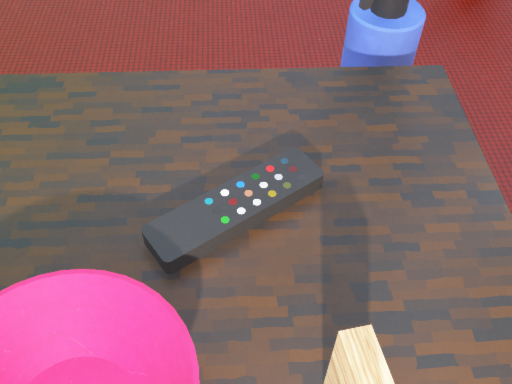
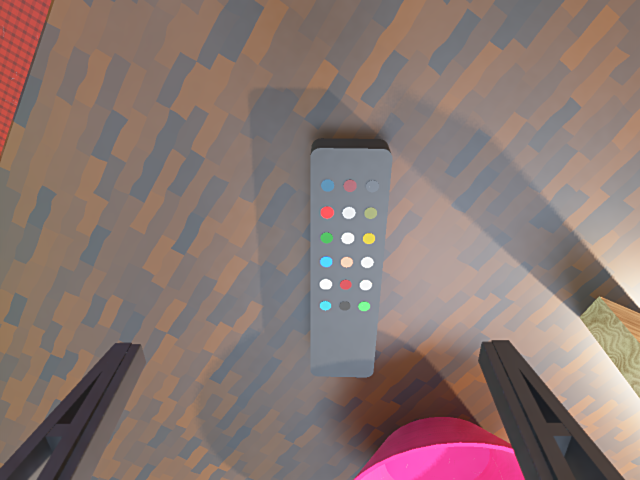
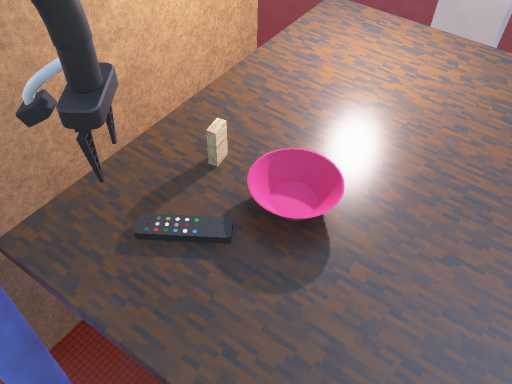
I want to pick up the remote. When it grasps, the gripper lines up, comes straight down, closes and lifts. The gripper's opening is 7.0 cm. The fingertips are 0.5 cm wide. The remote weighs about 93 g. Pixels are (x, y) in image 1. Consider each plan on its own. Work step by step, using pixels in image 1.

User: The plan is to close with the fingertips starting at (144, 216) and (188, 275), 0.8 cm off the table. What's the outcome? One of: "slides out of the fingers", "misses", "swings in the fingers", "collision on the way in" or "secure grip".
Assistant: Way in: clear.
The fingers overlap it by 0.9 cm from their tips.
Width at the pads: 4.2 cm
Once gripped, the pads press on it head-on.
Weight: about 93 g
Center of mass: (236, 206), 6.9 cm horizontally from the middle of where it's gripped
The pads can hold that.
Answer: secure grip

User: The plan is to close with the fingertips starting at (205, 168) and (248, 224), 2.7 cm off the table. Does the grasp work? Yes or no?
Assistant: Way in: clear.
Between the pads: nothing. They close 1.0 cm short of it.
Answer: No

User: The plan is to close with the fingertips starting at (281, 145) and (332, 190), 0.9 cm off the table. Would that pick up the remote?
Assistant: Way in: clear.
The fingers overlap it by 0.8 cm from their tips.
Width at the pads: 4.2 cm
Once gripped, the pads press on it head-on.
Weight: about 93 g
Center of mass: (236, 206), 7.6 cm horizontally from the middle of where it's gripped
The pads can hold that.
Answer: Yes

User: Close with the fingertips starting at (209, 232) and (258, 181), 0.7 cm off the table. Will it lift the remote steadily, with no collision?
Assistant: Way in: a finger hits the remote at (206, 224).
Answer: No.

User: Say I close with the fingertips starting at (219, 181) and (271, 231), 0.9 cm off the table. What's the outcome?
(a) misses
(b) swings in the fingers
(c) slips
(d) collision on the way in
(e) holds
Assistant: Way in: clear.
The fingers overlap it by 0.9 cm from their tips.
Width at the pads: 4.2 cm
Once gripped, the pads press on it head-on.
Weight: about 93 g
Center of mass: (236, 206), 0.6 cm horizontally from the middle of where it's gripped
The pads can hold that.
Answer: e

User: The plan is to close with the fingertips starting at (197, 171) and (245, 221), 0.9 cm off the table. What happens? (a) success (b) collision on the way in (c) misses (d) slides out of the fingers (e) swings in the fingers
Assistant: Way in: a finger hits the remote at (243, 217).
Answer: b

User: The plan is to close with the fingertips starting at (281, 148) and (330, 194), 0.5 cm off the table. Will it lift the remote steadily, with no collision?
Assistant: Way in: clear.
The fingers overlap it by 1.2 cm from their tips.
Width at the pads: 4.2 cm
Once gripped, the pads press on it head-on.
Weight: about 93 g
Center of mass: (236, 206), 7.5 cm horizontally from the middle of where it's gripped
The pads can hold that.
Answer: Yes.

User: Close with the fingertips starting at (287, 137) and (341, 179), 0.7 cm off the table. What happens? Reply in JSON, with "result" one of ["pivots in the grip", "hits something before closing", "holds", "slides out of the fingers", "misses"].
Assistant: Way in: clear.
Between the pads: nothing. They close 0.6 cm to the side of it.
Answer: {"result": "misses"}
